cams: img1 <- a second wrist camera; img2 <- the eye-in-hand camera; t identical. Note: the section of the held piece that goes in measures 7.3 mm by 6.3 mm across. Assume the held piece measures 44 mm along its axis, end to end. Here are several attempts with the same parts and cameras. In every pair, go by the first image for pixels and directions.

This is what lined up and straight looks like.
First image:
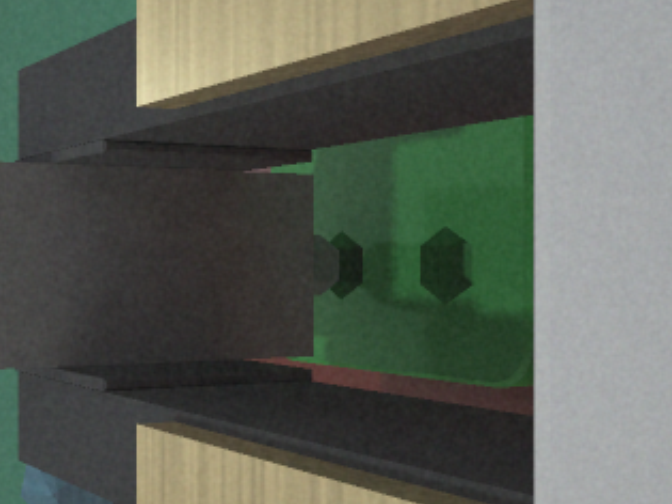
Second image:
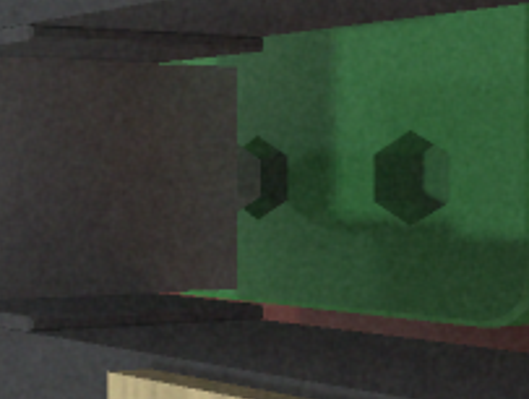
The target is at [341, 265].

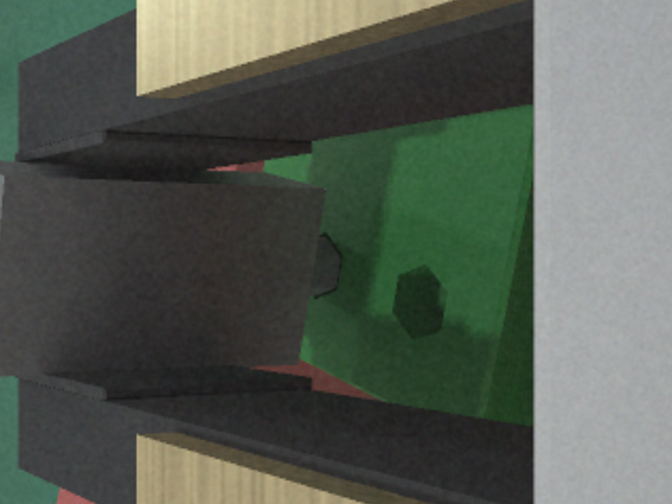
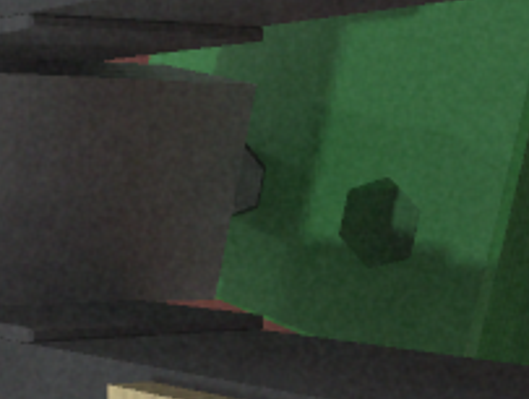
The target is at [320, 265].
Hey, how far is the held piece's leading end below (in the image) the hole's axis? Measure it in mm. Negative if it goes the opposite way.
0.1
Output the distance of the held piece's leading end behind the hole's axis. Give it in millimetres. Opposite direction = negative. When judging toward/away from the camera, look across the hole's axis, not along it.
-0.5
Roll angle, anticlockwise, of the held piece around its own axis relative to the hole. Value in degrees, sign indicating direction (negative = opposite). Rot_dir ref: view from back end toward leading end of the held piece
0
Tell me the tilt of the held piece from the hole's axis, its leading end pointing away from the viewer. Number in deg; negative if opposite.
0

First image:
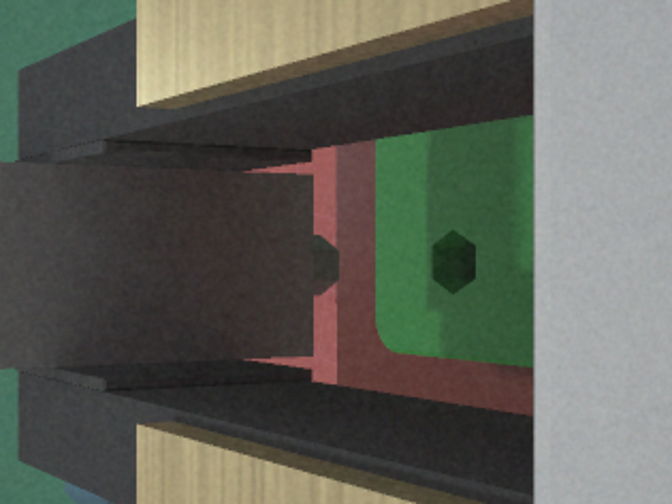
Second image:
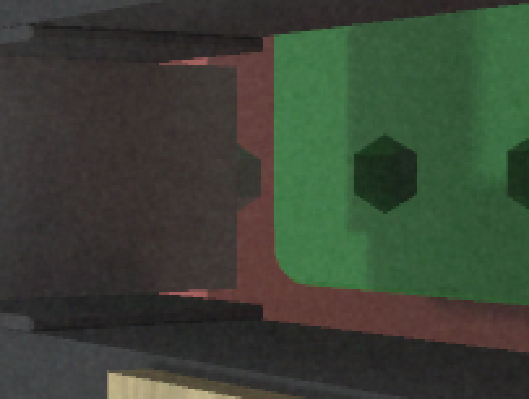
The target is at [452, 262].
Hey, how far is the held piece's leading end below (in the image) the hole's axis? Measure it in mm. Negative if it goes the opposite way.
0.3
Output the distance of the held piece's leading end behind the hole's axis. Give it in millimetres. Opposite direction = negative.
0.0
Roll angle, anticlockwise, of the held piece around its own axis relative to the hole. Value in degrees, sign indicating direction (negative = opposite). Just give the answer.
0
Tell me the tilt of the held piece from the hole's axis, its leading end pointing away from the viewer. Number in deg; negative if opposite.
0

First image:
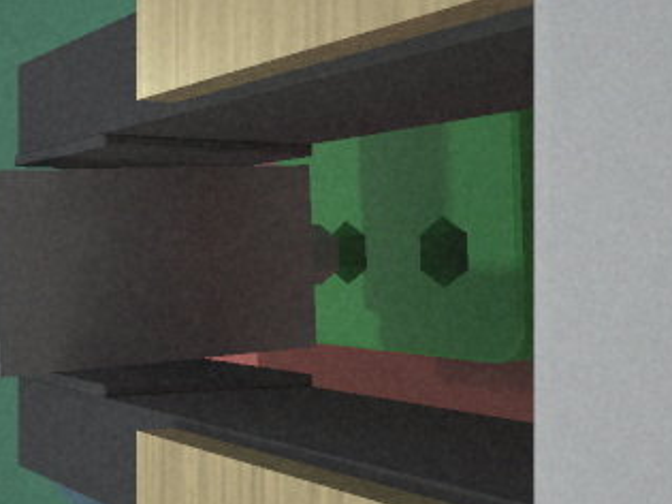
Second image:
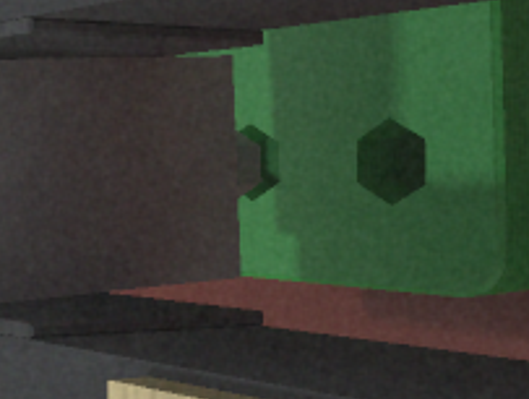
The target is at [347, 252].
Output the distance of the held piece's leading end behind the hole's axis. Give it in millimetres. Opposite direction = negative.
-7.7
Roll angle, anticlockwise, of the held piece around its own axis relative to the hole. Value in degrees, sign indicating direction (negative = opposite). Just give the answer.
0
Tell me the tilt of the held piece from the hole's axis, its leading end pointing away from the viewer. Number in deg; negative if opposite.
0
